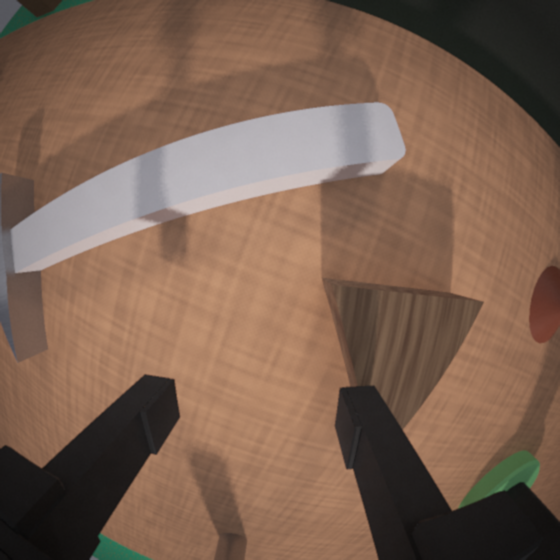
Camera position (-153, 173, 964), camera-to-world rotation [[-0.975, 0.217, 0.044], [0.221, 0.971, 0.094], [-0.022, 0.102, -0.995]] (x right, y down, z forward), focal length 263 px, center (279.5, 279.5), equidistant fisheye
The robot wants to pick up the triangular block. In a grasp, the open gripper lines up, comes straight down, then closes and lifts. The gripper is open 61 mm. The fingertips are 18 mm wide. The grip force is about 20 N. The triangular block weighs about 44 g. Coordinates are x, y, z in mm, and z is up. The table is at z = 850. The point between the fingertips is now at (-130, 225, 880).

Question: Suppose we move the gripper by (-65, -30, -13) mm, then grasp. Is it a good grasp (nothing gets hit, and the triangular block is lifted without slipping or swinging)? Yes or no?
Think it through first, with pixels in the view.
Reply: Open fingertips: (327, 284) and (460, 287)
Their height above the table: 17 mm
Way in: a finger hits the triangular block at (471, 308).
Answer: No

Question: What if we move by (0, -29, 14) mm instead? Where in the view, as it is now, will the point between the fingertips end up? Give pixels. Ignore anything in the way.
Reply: (224, 349)

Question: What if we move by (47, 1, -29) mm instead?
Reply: (174, 387)

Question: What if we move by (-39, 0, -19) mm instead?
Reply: (346, 364)

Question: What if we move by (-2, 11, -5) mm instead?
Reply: (268, 421)
